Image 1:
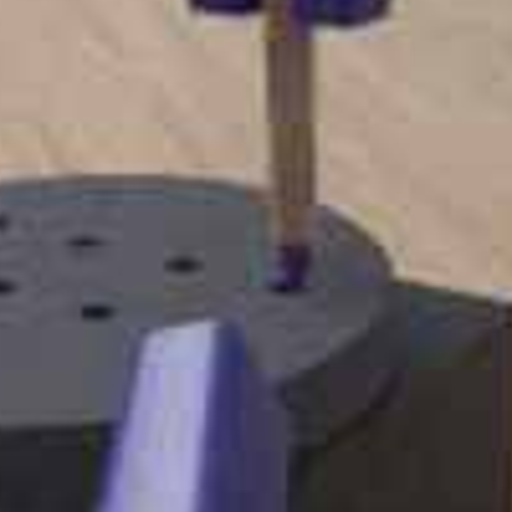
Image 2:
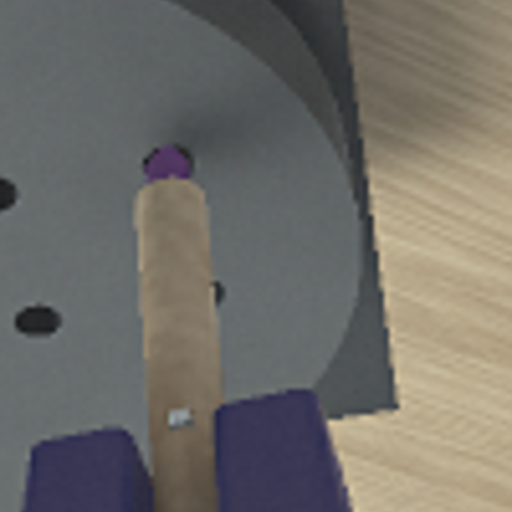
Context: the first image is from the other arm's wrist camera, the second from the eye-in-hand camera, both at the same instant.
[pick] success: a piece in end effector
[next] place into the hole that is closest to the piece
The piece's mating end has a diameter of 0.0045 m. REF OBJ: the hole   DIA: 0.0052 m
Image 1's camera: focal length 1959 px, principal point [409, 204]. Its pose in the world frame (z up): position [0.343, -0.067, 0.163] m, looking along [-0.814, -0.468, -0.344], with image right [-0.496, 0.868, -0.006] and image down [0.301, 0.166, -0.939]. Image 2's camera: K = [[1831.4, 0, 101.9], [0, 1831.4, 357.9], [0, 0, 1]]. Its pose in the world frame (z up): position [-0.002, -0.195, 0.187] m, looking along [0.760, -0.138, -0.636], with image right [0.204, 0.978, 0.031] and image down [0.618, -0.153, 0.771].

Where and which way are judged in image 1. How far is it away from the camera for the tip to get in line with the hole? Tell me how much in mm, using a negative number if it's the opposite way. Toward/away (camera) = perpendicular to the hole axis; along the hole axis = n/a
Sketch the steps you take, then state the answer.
Image 1: tip at [295, 278], hole at [287, 287]
Image 2: tip at [167, 155], hole at [169, 165]
Let g be the gap along the axis, d the offset away from image 1's camera, and s the offset to the right in image 1
s ≈ 1.2 mm
In image 1 it looks 1.2 mm out along the axis: 0.92 g + 0.38 d = 1.2
In image 2 it looks -1.0 mm out along the axis: 0.7 g - 0.54 d - 0.46 s = -1.0
Solving: g = 0.6 mm, d = 1.6 mm
So: -1.6
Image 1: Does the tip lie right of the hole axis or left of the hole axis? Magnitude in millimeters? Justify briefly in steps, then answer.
Tip at [295, 278], hole at [287, 287]
Gap along the axis ≈ 0.7 mm
Pushed straight in, it lands at [296, 282]
Its miss has a component of 8.6 px right
Scale that way ≈ 6.98 px/mm
Offset = 8.6 / 6.98 = 1.2 mm
So: right, 1.2 mm
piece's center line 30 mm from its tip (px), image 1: [290, 78]
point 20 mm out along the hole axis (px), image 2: [180, 316]
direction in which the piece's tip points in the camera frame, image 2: [-0.03, -0.77, 0.64]
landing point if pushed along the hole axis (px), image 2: [166, 150]
